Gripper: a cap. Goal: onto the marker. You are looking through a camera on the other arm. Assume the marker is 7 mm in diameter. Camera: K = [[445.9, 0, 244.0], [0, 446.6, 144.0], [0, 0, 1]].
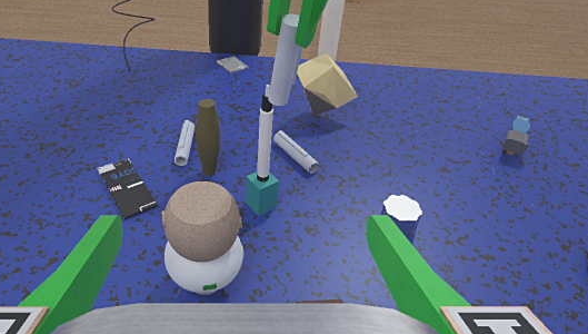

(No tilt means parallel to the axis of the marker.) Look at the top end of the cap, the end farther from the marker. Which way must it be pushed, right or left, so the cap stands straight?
Left
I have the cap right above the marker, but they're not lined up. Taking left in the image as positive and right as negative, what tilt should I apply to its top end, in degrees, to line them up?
5°
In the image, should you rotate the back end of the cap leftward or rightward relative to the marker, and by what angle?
Leftward, 5°
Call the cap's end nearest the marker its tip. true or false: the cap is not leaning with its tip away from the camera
false
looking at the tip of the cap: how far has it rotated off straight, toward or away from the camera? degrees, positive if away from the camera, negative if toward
+9°
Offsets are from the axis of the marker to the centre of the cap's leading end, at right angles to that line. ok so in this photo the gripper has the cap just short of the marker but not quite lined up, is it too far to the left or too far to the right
too far to the right
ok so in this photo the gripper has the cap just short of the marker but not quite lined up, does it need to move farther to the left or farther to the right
farther to the left
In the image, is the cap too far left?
No
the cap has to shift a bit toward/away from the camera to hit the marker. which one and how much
away, 29 mm
